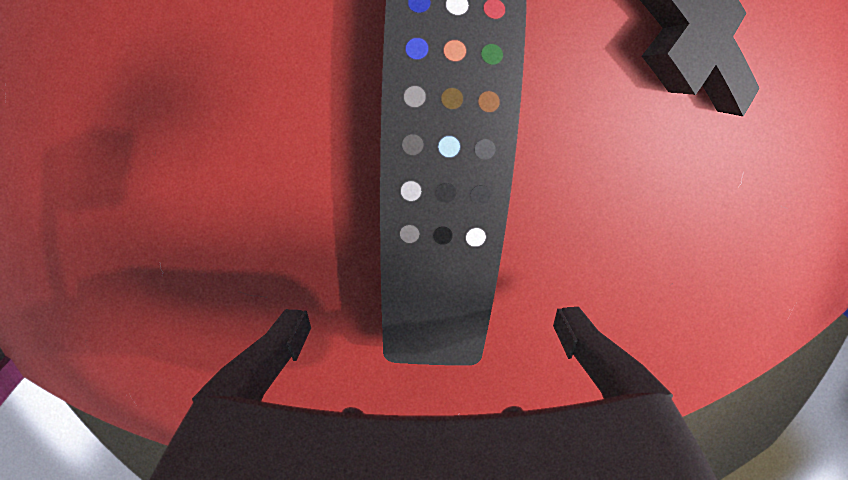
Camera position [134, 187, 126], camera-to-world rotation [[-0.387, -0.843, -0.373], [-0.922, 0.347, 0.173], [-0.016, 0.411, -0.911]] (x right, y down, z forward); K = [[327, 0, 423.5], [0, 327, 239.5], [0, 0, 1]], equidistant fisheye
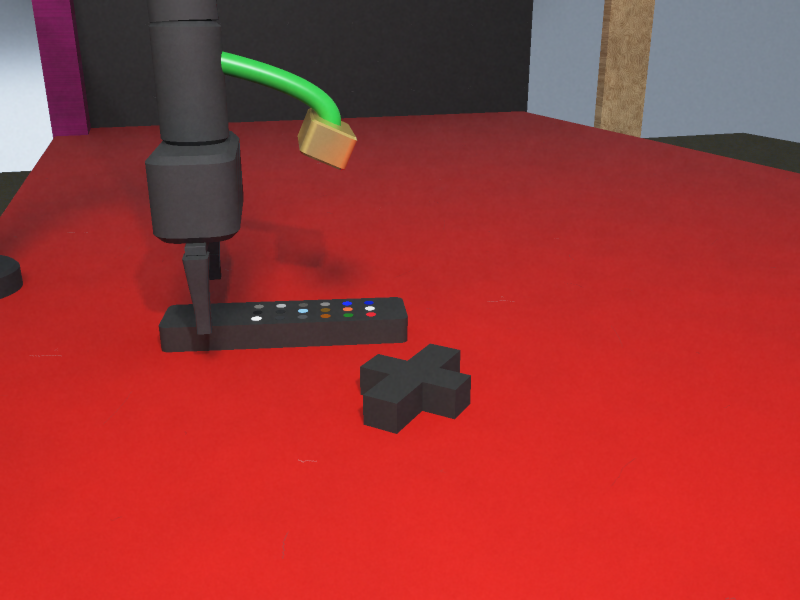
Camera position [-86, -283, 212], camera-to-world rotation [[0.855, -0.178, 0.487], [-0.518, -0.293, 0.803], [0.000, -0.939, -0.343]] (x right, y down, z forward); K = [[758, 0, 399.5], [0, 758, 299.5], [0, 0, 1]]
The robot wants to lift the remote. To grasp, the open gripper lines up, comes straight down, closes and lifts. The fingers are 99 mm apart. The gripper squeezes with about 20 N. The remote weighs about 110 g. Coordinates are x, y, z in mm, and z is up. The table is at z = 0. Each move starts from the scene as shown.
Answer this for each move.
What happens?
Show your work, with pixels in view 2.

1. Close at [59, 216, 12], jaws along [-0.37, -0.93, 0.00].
Open fingertips: [215, 298] and [206, 349]
Their height above the table: 12 mm
Way in: clear.
The fingers overlap it by 6 mm from their tips.
Width at the pads: 45 mm
Once gripped, the pads press on it about 5° from head-on.
Weight: about 110 g
Center of mass: [286, 323], 53 mm horizontally from the middle of where it's gripped
The pads can hold that.
Answer: It's held firmly, and lifts cleanly.

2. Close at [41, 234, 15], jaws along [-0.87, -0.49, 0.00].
Open fingertips: [124, 338] and [225, 294]
Their height above the table: 15 mm
Way in: clear.
The fingers overlap it by 3 mm from their tips.
They meet a corner or a slope.
That's too steep for friction to hold.
Answer: It slips out as the fingers close.

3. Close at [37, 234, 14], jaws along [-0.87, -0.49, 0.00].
Open fingertips: [119, 340] and [220, 296]
Their height above the table: 14 mm
Way in: clear.
The fingers overlap it by 4 mm from their tips.
They meet a corner or a slope.
That's too steep for friction to hold.
Answer: It slips out as the fingers close.
